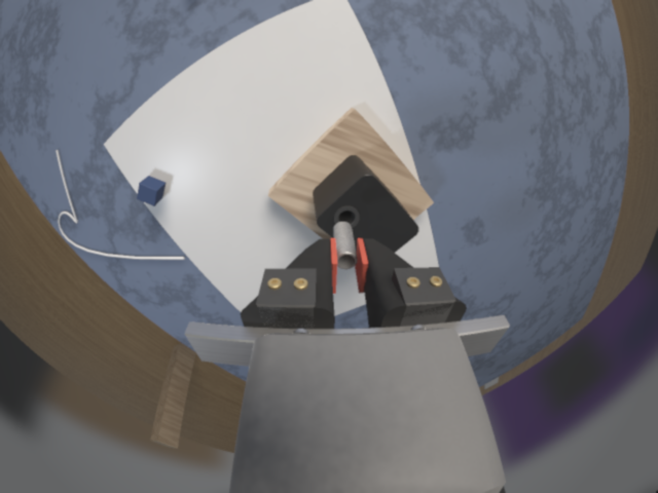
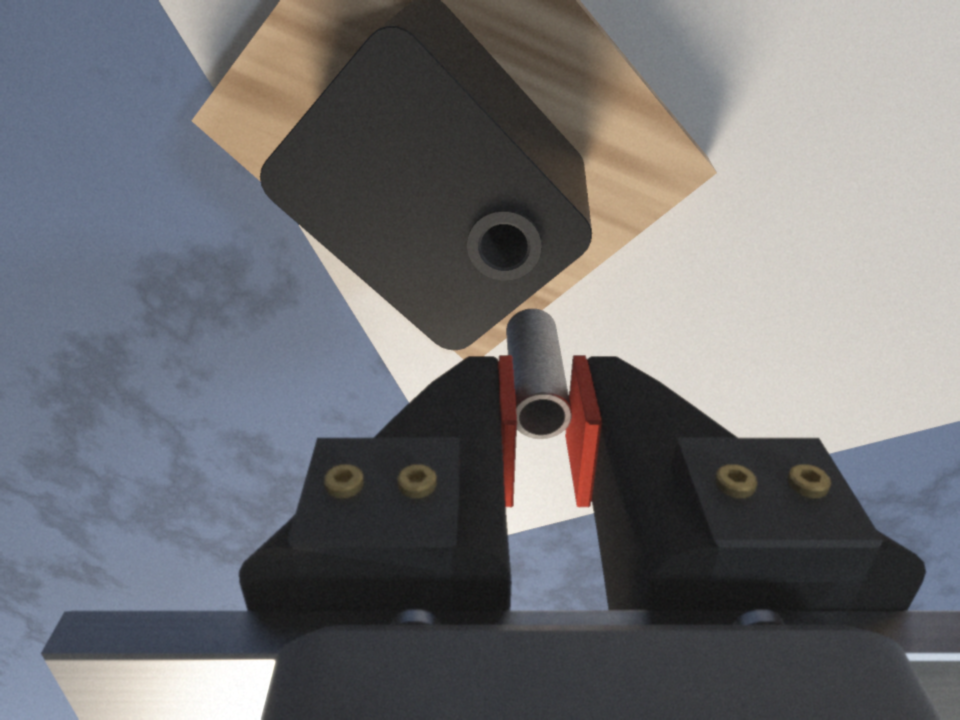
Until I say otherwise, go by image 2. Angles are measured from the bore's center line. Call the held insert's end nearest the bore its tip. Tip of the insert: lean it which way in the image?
Right
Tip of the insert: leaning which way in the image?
Left
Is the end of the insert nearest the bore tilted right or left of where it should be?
left
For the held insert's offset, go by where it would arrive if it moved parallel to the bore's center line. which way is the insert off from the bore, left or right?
right
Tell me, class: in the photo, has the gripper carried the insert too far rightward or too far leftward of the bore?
It has carried it too far rightward.
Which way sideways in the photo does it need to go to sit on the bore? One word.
left
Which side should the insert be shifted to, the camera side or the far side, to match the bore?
The camera side, 6 mm.
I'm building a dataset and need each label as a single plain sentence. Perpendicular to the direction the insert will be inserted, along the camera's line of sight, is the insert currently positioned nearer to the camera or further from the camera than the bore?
It is positioned further from the camera.
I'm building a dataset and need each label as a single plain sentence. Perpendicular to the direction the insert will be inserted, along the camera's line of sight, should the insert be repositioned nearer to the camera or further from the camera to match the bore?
It should be repositioned nearer to the camera.
